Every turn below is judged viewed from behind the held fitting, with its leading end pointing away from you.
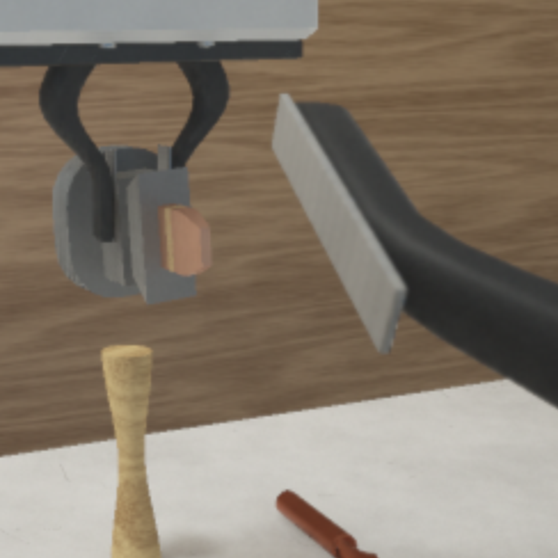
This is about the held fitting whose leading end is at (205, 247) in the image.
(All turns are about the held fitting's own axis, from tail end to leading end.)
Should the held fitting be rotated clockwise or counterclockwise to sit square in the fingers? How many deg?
Counterclockwise, 4°

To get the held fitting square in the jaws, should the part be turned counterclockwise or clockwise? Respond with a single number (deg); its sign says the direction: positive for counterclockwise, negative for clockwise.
4

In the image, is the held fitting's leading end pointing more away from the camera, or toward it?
Toward
